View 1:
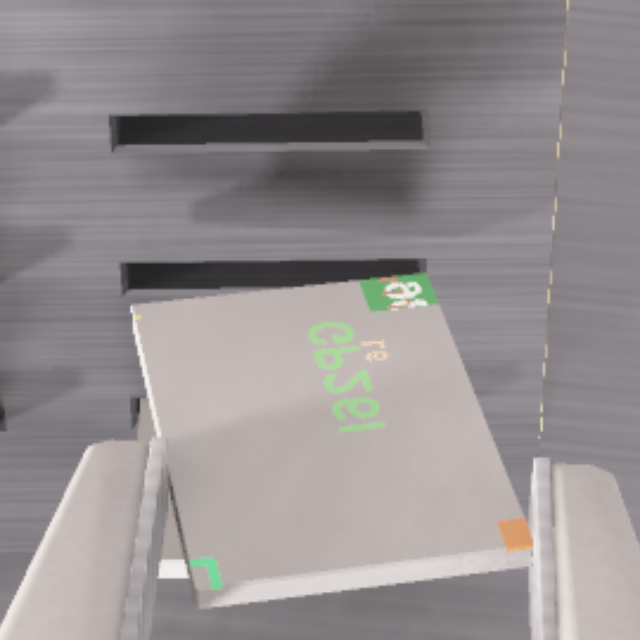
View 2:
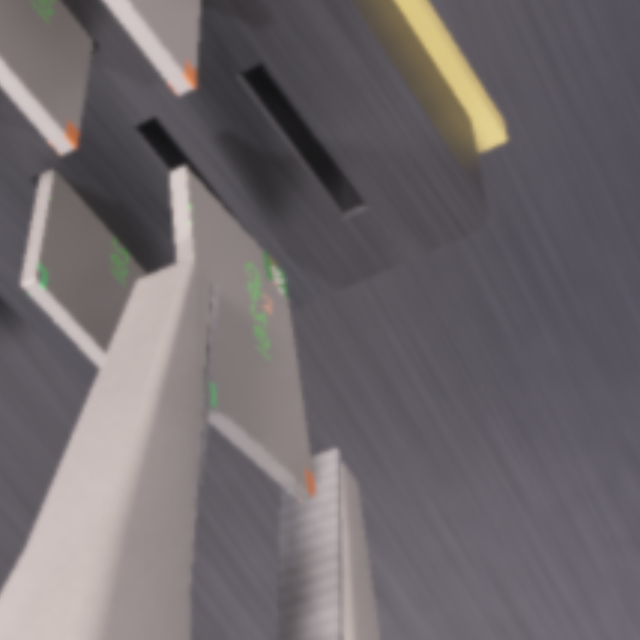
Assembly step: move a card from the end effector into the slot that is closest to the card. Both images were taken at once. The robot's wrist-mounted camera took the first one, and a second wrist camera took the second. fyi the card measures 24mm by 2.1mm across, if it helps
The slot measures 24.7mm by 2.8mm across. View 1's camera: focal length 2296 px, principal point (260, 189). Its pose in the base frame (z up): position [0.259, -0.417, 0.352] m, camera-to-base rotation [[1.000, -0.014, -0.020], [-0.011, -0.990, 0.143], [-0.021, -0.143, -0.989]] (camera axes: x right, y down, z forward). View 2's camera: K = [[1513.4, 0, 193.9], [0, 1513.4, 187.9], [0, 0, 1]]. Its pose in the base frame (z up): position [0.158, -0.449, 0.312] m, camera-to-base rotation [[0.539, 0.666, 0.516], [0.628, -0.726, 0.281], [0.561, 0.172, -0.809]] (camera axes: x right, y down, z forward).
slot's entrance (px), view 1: (273, 278)
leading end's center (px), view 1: (280, 297)
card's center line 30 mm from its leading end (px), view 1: (361, 558)
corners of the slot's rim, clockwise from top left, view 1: (125, 266), (421, 262), (420, 289), (127, 293)
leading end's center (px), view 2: (229, 223)
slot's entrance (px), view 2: (200, 193)
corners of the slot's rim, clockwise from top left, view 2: (135, 129), (154, 120), (261, 253), (242, 261)
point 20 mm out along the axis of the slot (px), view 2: (194, 304)
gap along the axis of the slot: 7.7 mm
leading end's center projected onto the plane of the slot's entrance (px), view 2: (230, 183)
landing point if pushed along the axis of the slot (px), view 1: (280, 239)

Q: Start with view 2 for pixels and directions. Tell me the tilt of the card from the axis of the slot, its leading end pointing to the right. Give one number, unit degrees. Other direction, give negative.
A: -6

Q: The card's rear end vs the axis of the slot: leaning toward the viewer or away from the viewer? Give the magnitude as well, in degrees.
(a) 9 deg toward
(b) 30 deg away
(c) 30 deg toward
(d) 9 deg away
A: d

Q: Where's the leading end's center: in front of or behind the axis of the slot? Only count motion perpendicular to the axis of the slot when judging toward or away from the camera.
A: in front

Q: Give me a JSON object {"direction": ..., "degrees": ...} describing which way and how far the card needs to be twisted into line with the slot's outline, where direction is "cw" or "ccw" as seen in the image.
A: {"direction": "ccw", "degrees": 2}

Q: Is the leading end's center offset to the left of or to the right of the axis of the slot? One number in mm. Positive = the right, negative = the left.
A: +3.7

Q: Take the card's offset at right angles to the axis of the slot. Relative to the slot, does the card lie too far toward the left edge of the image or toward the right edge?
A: It lies too far toward the right edge.

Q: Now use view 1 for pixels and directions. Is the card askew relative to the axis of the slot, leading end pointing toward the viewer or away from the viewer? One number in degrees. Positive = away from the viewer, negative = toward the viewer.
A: +1

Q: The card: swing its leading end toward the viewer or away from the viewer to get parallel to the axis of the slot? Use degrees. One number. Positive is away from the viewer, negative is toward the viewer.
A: -1

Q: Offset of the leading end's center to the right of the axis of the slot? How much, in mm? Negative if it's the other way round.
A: +0.5
